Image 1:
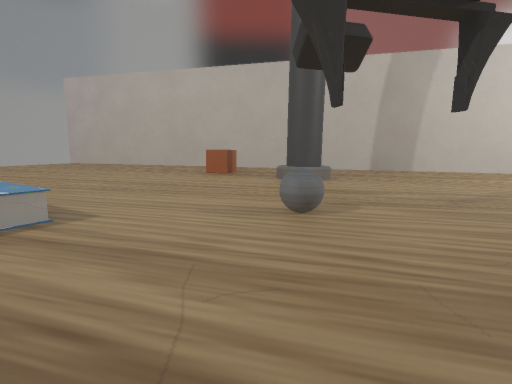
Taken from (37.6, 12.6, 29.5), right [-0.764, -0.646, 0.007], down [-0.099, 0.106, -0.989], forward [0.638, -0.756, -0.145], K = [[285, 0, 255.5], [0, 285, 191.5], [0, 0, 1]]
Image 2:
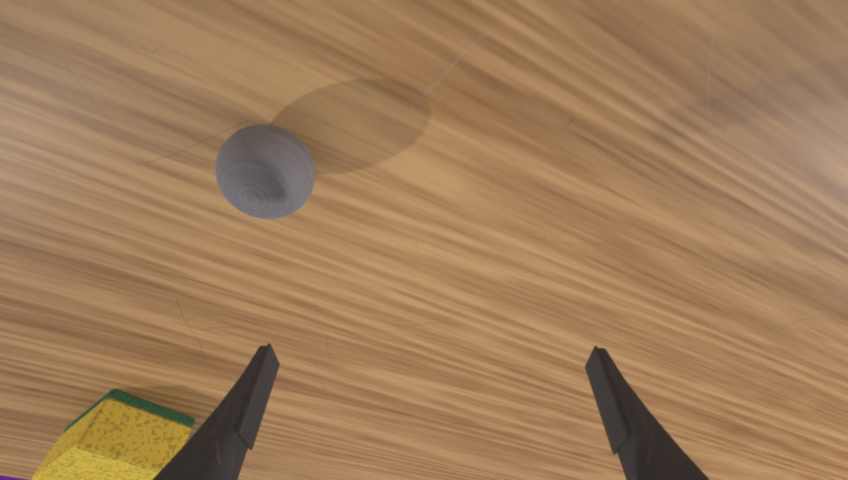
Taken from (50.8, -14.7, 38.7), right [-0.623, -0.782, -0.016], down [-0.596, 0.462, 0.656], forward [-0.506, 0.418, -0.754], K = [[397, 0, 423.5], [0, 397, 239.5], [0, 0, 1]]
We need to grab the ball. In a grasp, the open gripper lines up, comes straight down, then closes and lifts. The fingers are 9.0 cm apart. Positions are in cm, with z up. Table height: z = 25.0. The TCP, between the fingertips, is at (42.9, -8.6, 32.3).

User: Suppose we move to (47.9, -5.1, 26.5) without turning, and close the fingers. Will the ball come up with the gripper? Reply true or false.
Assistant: true

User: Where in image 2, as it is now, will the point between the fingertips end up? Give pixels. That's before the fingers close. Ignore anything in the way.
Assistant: (273, 189)

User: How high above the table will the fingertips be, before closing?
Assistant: 1.5 cm
